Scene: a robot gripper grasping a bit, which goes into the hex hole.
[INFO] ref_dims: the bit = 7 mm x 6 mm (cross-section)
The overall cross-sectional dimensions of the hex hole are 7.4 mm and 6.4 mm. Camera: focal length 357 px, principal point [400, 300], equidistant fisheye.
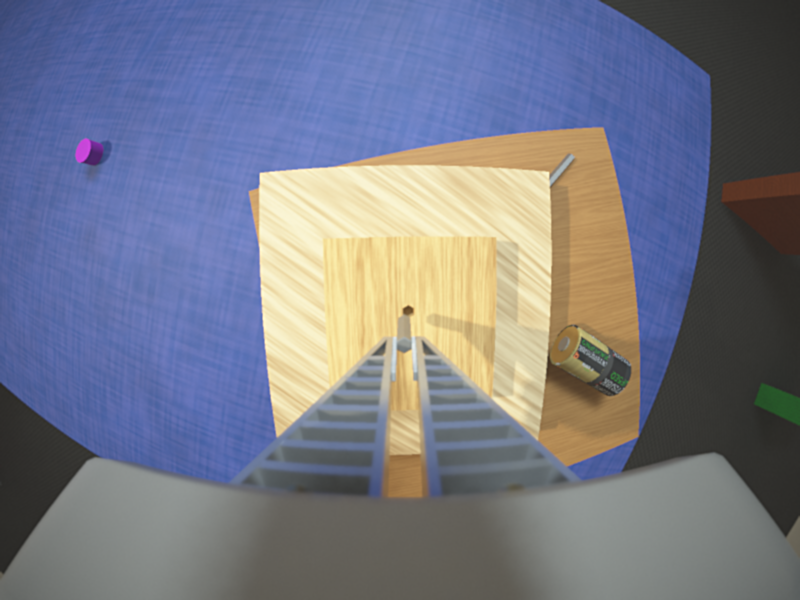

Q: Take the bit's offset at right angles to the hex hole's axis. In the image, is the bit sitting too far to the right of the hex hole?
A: No
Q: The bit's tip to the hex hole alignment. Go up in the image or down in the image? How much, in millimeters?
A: 1.9 mm up
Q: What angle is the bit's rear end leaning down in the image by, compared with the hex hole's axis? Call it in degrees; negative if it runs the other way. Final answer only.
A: 5
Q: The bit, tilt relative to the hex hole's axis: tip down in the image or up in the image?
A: Up
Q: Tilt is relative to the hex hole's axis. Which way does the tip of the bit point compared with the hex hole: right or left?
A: Right
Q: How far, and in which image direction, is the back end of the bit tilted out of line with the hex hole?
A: 2° to the left
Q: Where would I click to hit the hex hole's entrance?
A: [408, 311]
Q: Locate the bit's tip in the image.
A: [404, 321]
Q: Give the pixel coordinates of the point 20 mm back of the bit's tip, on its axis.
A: [404, 333]
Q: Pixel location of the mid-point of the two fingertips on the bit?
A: [404, 341]
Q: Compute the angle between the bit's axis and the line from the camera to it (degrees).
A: 15
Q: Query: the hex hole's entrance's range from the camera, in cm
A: 19.1 cm
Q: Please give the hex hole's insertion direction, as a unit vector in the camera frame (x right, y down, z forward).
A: [-0.03, -0.12, 0.99]
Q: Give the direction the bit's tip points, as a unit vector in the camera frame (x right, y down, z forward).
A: [0.01, -0.20, 0.98]
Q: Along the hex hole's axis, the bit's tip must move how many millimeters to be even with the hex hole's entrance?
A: Can't tell exactly when looking along the axis: probably 11 to 31 mm. A side view would settle it.
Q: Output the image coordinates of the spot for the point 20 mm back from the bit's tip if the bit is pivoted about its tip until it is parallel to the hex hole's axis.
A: [406, 329]
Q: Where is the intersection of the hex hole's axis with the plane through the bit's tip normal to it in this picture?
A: [410, 317]
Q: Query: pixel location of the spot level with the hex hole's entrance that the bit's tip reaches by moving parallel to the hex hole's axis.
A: [402, 315]
